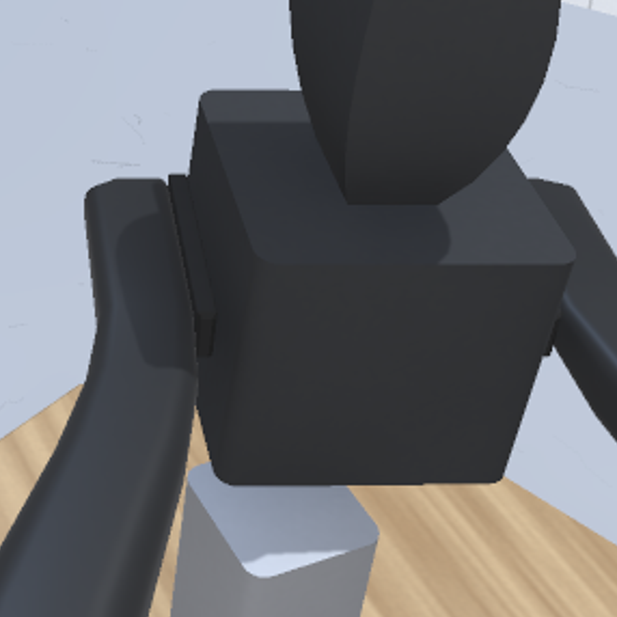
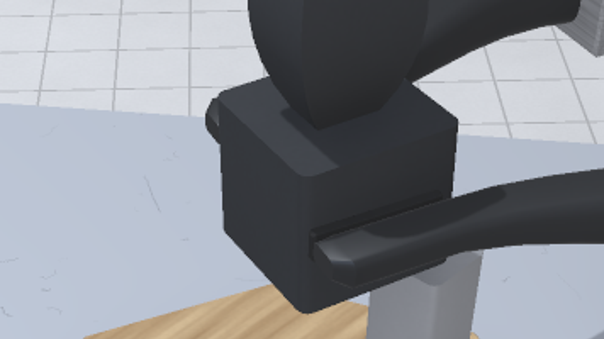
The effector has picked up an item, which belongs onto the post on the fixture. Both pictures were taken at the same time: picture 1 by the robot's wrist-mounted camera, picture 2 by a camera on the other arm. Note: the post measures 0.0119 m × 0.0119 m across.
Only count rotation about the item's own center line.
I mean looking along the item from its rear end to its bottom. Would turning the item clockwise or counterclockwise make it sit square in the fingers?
Clockwise
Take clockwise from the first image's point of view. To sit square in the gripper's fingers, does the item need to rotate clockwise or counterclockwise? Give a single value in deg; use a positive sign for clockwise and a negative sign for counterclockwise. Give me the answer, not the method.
3.1
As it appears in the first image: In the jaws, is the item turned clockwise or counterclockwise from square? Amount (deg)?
3.1 degrees counterclockwise
